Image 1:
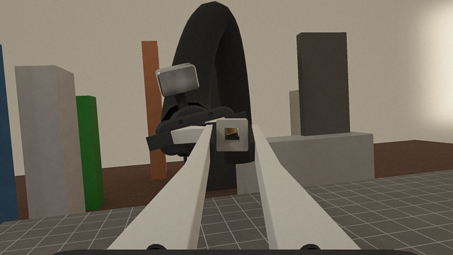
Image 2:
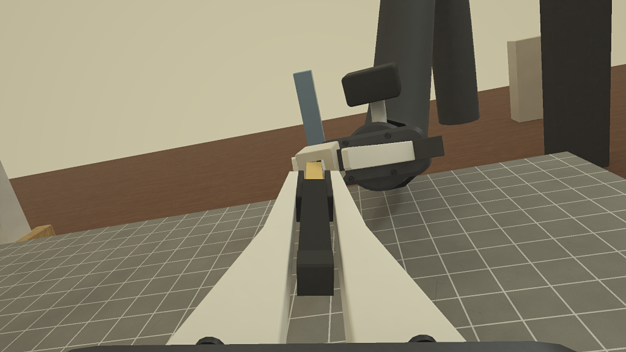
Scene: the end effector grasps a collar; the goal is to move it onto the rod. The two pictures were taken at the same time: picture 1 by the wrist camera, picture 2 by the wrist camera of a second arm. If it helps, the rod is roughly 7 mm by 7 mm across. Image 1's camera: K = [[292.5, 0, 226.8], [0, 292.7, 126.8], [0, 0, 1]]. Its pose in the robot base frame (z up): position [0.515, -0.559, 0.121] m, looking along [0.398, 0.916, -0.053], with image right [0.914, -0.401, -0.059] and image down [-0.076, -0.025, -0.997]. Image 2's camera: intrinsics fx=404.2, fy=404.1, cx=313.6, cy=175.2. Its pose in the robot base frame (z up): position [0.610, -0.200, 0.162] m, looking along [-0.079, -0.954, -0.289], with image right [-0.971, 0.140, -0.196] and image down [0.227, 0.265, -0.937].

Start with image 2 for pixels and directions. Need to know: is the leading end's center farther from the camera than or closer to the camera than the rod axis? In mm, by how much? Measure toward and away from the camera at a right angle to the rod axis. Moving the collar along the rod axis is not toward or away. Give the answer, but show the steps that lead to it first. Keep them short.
Image 2: leading end at [316, 169], rod at [314, 168]
Image 1: leading end at [232, 132], rod at [230, 128]
Let g be the gap along the axis, d the offset away from image 2's camera, and s the offset to the right in image 2
s ≈ 1.2 mm
In image 2 it looks -0.5 mm out along the axis: 0.31 g - 0.95 d + 0.01 s = -0.5
In image 1 it looks 1.0 mm out along the axis: 0.27 g + 0.25 d - 0.93 s = 1.0
Solving: g = 5.6 mm, d = 2.4 mm
=> Farther, 2.4 mm

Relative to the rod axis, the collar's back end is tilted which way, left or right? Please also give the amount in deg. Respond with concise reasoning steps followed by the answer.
Leading end at [316, 169]
10 mm back along its center line: [322, 164]
If it were straight, that would be at [316, 163]
The difference has a component of 5.6 px right
At about 1.96 px/mm, that's 5.6 / 1.96 = 2.9 mm
Its back end leans asin(2.9 / 10) = 17° that way, so its leading end points left
=> Right, 17 deg

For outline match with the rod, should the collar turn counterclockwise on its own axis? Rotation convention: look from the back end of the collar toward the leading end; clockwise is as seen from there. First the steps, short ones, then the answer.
Across its leading end, its midline runs from [312, 151] to [321, 187]
Matched to the rod, that would run from [316, 151] to [316, 187]
So it's rolled about 14° clockwise
=> Yes

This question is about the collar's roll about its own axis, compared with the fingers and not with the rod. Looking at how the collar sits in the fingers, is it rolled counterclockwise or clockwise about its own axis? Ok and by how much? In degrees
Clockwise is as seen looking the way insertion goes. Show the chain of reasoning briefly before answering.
Across its leading end, its midline runs from [312, 151] to [321, 187]
Square in the fingers, that would run from [312, 151] to [321, 187]
So it's rolled about 0°
=> 0 deg
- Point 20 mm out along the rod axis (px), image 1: [239, 129]
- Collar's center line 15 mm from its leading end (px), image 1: [232, 135]
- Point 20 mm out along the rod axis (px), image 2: [314, 156]
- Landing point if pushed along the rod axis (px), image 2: [316, 173]
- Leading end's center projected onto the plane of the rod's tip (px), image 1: [229, 132]

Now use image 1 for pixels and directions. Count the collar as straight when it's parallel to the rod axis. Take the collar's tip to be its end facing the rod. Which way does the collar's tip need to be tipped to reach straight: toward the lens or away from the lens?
Toward the lens, by 16°.

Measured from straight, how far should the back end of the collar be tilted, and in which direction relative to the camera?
16°, away from the camera
